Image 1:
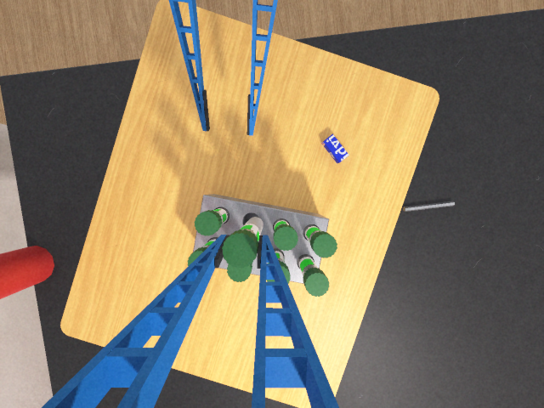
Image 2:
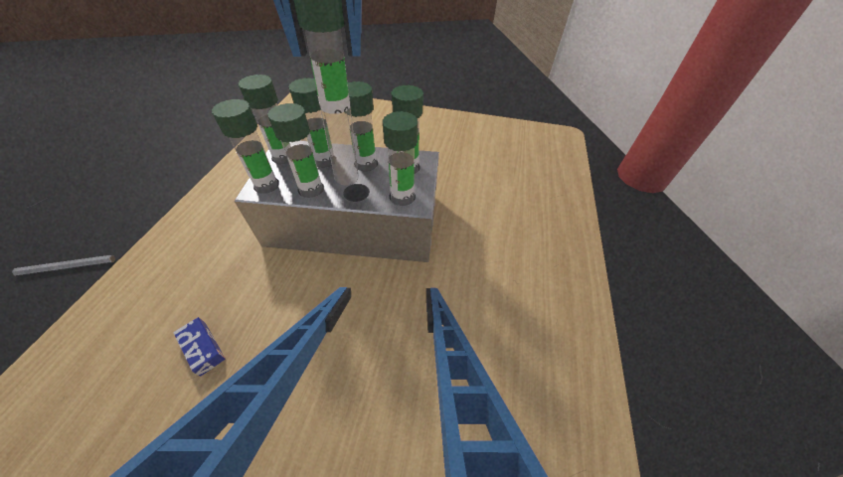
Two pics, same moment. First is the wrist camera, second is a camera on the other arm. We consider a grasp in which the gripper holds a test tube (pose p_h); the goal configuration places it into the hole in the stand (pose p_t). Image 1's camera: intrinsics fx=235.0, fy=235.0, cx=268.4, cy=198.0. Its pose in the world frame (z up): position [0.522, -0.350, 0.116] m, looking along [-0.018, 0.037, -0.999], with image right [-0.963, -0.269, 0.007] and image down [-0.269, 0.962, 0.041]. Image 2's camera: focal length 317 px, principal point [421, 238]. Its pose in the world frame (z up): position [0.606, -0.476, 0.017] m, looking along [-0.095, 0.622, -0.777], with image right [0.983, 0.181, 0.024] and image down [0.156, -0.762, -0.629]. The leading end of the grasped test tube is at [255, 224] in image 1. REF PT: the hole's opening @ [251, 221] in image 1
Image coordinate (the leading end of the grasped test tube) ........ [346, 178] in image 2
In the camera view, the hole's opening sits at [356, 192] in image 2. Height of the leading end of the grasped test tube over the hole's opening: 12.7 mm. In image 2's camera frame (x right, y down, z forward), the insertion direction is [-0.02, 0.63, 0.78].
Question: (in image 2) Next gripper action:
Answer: Shift the test tube 5 mm to the right and 3 mm nearer to the camera. Then slide it straight in.
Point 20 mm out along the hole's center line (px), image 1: [249, 224]
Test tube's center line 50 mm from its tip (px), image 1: [250, 232]
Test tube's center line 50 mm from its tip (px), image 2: [336, 114]
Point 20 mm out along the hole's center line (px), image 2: [352, 171]
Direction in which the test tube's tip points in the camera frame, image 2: [-0.06, 0.62, 0.78]
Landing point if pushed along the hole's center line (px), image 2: [349, 191]
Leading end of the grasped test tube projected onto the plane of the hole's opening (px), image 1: [255, 223]
